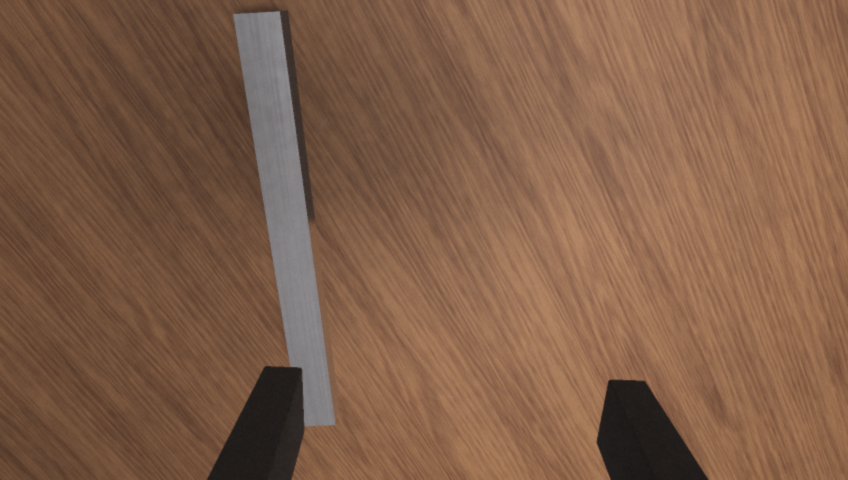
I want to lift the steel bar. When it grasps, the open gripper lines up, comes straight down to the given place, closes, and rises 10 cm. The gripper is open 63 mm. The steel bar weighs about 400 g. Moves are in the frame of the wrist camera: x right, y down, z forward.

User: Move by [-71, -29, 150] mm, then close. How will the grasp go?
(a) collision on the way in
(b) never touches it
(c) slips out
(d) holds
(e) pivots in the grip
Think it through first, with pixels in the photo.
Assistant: Open fingertips: [213, 251] and [352, 257]
Their height above the table: 6 mm
Way in: clear.
The fingers overlap it by 10 mm from their tips.
Width at the pads: 17 mm
Once gripped, the pads press on it head-on.
Weight: about 400 g
Center of mass: [294, 241], 7 mm horizontally from the middle of where it's gripped
The pads can hold that.
Answer: d

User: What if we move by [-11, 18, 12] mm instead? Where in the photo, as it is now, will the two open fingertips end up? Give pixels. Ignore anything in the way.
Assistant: [264, 465] and [537, 474]

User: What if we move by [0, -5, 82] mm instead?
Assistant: [350, 322] and [532, 330]

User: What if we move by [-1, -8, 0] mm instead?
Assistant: [300, 361] and [598, 372]

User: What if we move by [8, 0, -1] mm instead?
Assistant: [342, 402] and [642, 413]
